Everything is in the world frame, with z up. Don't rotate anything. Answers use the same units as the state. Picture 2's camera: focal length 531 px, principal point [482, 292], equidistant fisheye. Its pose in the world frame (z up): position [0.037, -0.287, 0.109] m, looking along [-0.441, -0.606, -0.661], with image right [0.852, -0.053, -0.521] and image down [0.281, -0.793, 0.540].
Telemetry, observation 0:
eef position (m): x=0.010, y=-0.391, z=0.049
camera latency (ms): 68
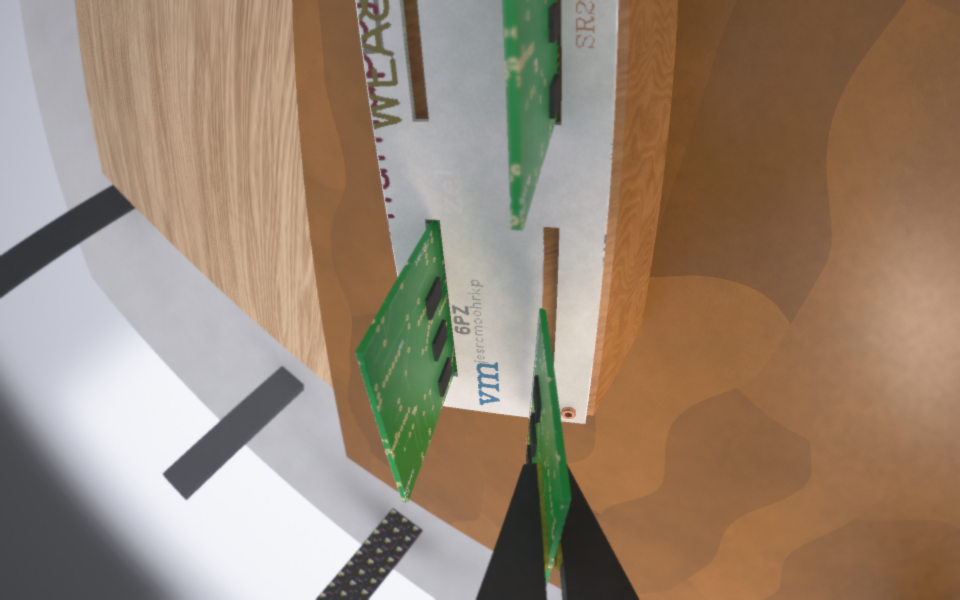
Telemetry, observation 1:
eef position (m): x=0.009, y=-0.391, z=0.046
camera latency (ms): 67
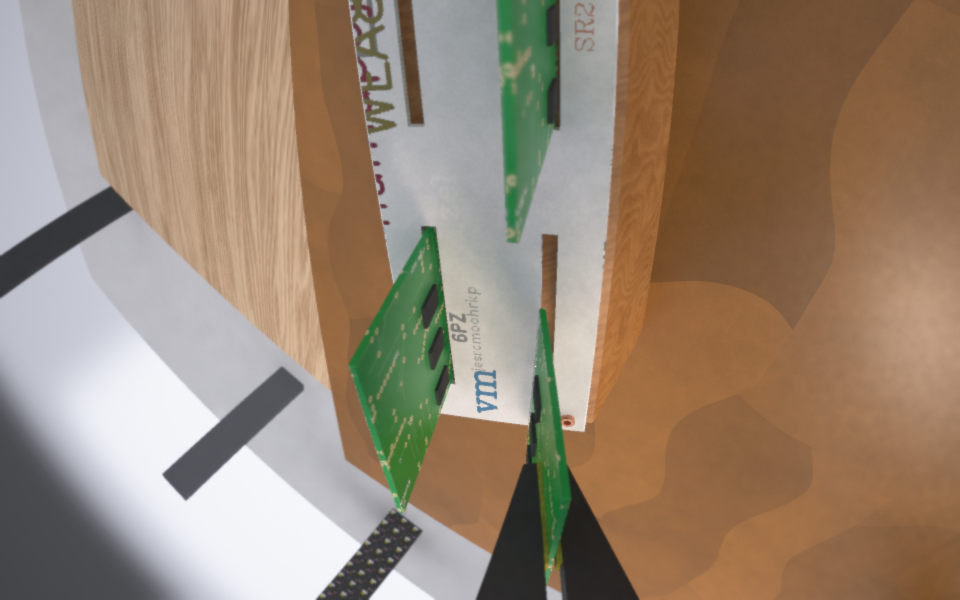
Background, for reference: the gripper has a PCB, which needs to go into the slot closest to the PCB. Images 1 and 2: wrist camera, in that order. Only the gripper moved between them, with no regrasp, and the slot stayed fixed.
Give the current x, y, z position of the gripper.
x=0.009, y=-0.391, z=0.046
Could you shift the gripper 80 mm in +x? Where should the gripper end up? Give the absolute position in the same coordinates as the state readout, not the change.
x=0.089, y=-0.391, z=0.046
